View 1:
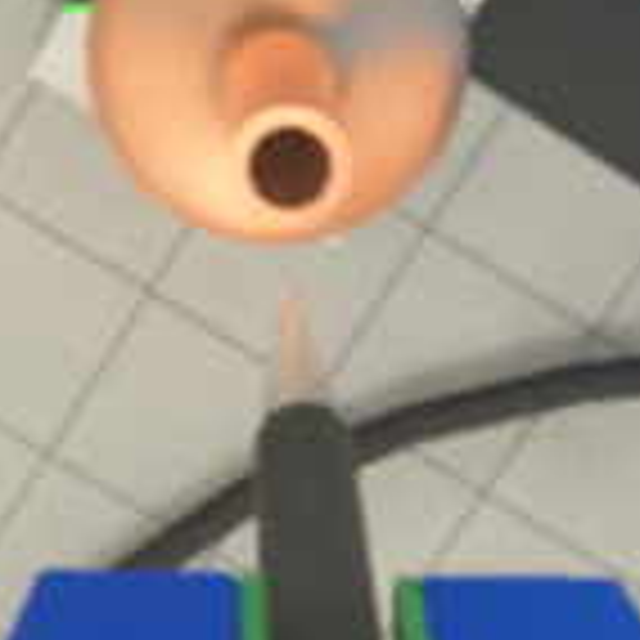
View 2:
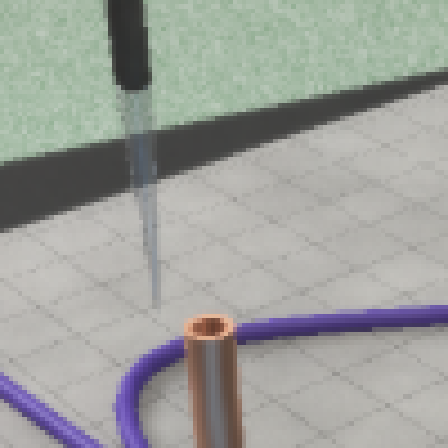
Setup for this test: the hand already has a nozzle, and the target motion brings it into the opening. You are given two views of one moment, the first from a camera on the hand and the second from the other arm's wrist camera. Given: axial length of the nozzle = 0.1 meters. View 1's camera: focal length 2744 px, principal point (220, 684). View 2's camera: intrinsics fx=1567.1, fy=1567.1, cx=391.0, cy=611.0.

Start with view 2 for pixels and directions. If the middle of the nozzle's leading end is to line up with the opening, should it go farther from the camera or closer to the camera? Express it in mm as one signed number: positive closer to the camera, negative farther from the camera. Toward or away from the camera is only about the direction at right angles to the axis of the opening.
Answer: 4
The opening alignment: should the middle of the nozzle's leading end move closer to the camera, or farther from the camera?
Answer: Closer
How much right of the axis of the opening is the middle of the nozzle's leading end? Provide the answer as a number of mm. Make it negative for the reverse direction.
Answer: -8
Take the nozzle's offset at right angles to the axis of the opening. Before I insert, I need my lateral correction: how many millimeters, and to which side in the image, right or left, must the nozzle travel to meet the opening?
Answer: 8 mm, right
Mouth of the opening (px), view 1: (289, 167)
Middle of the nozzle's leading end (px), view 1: (289, 295)
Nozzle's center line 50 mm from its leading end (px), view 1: (308, 501)
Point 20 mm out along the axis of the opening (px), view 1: (295, 224)
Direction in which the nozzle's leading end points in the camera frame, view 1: [0.00, -0.36, 0.93]
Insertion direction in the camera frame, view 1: [0.00, -0.36, 0.93]
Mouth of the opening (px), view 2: (208, 326)
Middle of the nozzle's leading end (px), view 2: (159, 309)
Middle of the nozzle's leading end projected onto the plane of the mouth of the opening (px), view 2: (160, 319)
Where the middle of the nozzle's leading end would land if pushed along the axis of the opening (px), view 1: (289, 290)
